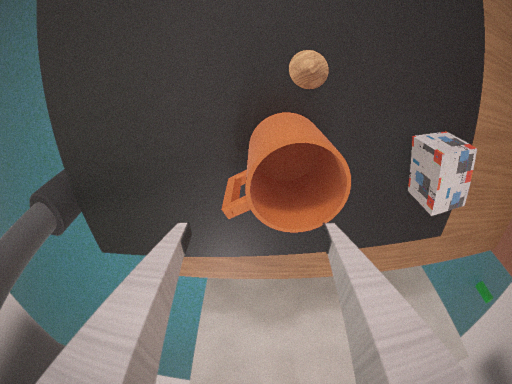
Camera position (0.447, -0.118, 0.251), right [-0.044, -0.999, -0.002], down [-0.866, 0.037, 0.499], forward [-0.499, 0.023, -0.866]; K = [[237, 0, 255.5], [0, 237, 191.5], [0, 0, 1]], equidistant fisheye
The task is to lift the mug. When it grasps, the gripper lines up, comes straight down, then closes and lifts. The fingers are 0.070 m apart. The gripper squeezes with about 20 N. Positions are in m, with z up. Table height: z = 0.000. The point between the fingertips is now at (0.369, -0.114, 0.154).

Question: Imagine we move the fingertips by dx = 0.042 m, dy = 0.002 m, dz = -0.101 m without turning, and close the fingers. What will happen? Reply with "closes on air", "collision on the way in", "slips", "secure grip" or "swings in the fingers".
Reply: closes on air

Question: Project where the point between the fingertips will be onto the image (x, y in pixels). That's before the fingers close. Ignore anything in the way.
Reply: (251, 111)

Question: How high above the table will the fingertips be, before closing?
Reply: 0.053 m
